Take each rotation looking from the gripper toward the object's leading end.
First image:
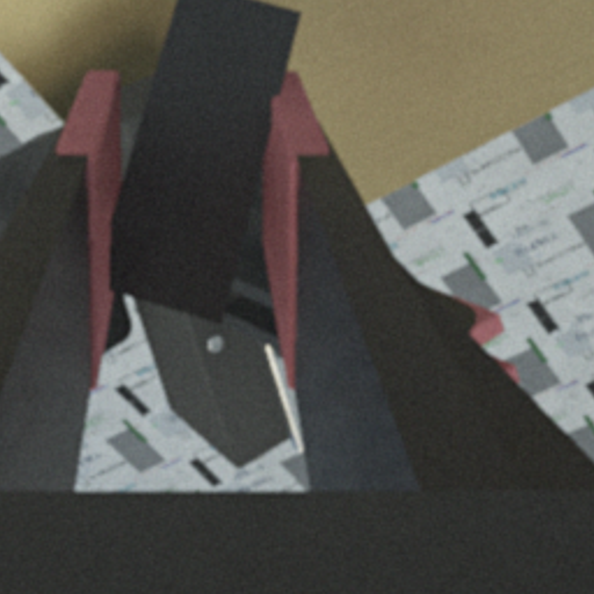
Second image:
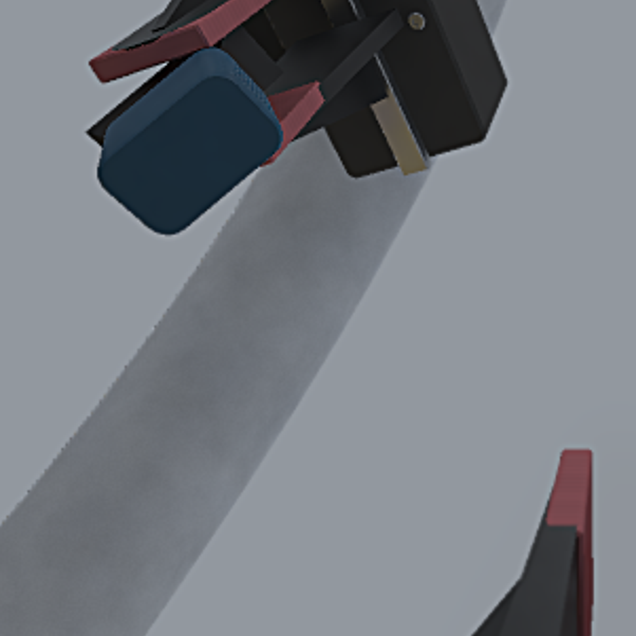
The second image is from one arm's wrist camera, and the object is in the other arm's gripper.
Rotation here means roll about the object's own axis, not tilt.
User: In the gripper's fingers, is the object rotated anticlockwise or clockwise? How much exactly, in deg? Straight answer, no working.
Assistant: 16° clockwise
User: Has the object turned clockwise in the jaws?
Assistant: Yes
